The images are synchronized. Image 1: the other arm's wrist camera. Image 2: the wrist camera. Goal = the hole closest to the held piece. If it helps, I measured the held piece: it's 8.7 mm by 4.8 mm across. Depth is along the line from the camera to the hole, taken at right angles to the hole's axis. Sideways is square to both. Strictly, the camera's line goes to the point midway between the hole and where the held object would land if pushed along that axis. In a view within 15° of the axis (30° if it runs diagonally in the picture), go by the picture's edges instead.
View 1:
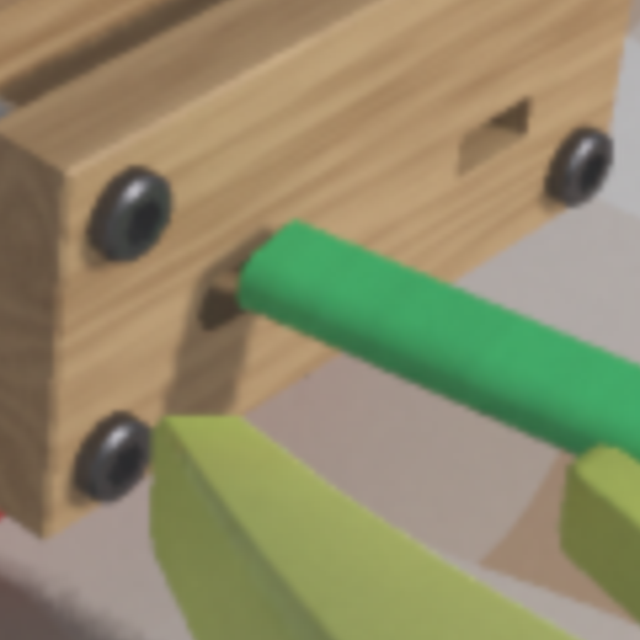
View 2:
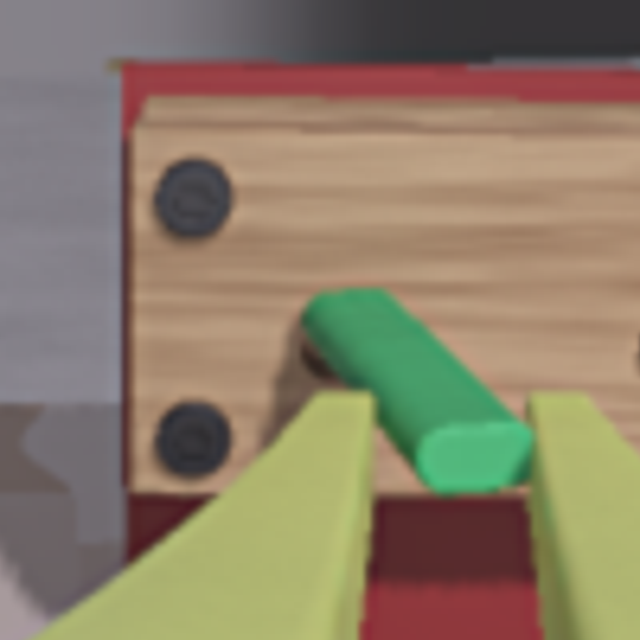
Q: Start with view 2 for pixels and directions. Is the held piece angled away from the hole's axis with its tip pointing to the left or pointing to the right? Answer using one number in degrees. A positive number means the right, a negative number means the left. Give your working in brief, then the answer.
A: Tip at (350, 315)
30 mm back along its center line: (436, 411)
If it were straight, that would be at (364, 410)
The difference has a component of 72.0 px to the right
At about 14.02 px/mm, that's 72.0 / 14.02 = 5.1 mm
Its rear end leans asin(5.1 / 30) = 10° that way, so its tip points to the left
Final answer: -10

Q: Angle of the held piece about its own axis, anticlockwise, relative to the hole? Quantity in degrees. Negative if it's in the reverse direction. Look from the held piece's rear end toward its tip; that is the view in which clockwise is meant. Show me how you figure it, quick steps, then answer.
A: Across its tip, its midline runs from (305, 317) to (395, 312)
Matched to the hole, that would run from (305, 316) to (395, 313)
So it's rolled about 1° anticlockwise
Final answer: 1

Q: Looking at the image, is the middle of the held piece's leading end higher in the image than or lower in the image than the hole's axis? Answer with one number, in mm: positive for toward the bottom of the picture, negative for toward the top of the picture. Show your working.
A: Tip at (350, 315), hole at (352, 353)
Gap along the axis ≈ 2.2 mm
Pushed straight in, it lands at (349, 309)
Its miss has a component of 43.9 px toward the top of the picture
Scale that way ≈ 11.26 px/mm
Offset = 43.9 / 11.26 = 3.9 mm
Final answer: -3.9

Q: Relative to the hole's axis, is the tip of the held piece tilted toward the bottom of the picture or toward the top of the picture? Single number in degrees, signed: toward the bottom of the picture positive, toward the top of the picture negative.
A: -1
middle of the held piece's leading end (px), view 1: (265, 261)
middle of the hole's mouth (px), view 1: (240, 289)
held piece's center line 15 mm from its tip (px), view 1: (455, 344)
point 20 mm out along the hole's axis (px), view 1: (463, 422)
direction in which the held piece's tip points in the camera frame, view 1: [-0.77, -0.34, 0.55]
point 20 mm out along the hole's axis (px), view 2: (361, 416)
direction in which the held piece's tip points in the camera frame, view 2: [-0.25, -0.14, 0.96]
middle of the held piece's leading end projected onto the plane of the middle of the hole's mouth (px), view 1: (241, 247)
